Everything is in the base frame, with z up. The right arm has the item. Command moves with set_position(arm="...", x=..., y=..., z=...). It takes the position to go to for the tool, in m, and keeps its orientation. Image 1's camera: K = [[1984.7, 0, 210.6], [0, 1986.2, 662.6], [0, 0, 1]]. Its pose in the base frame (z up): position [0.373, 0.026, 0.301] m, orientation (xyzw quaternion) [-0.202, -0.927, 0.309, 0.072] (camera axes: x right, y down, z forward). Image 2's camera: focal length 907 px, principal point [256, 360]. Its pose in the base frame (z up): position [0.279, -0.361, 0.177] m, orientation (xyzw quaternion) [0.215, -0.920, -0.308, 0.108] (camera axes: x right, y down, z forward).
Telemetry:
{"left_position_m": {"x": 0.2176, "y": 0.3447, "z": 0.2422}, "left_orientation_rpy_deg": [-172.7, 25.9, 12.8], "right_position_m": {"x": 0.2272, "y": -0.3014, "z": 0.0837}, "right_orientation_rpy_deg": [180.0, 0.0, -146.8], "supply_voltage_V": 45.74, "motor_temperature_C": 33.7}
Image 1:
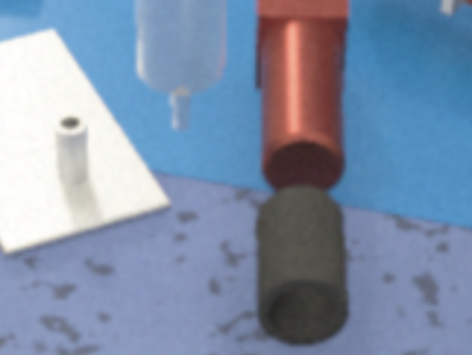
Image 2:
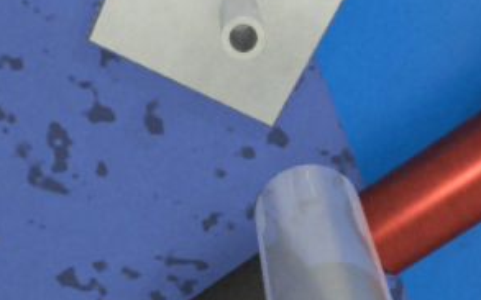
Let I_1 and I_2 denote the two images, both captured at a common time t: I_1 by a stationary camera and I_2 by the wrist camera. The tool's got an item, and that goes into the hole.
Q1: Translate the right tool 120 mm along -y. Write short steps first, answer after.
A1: Now at {"x": 0.2272, "y": -0.3014, "z": 0.0837}
Move by {"x": 0.0000, "y": -0.1200, "z": 0.0000}
x: 0.2272 + 0.0000 = 0.2272
y: -0.3014 - 0.1200 = -0.4214
z: 0.0837 + 0.0000 = 0.0837
=> set_position(arm="right", x=0.2272, y=-0.4214, z=0.0837)

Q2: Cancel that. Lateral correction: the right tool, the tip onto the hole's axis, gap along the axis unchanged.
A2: set_position(arm="right", x=0.2471, y=-0.3180, z=0.0837)
